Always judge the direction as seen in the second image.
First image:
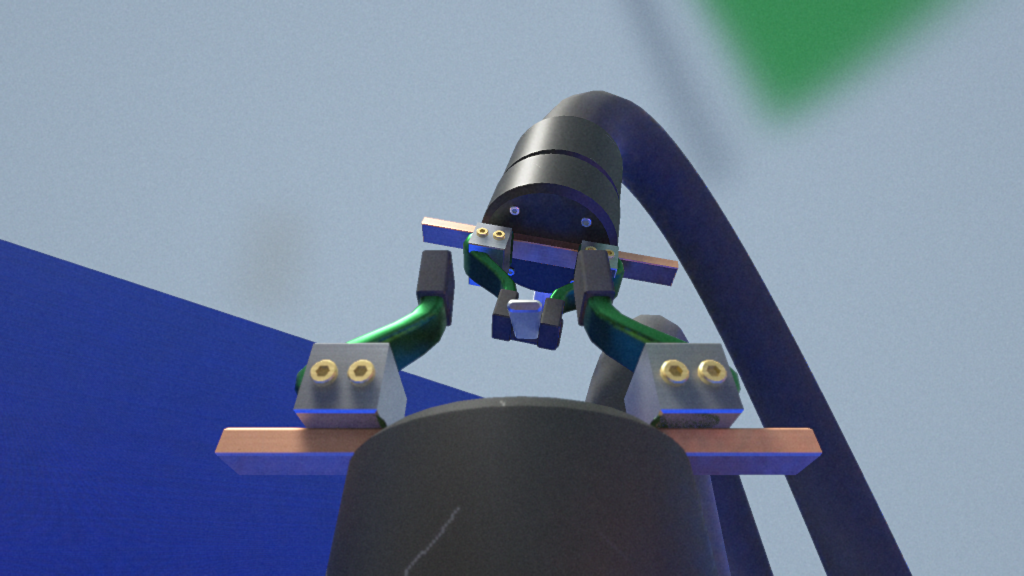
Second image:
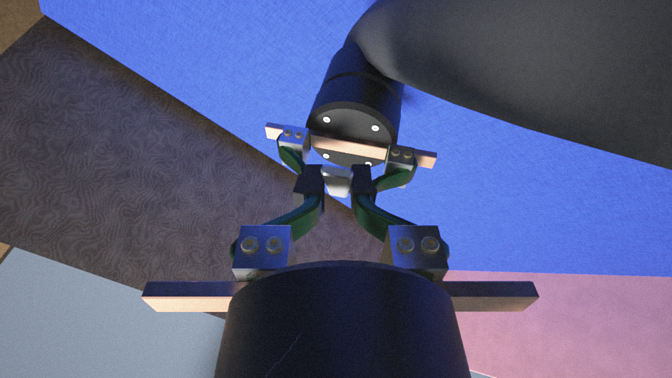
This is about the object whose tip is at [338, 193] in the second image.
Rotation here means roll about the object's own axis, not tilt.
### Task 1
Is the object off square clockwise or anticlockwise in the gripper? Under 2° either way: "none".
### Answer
clockwise
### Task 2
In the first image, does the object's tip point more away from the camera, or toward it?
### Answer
toward
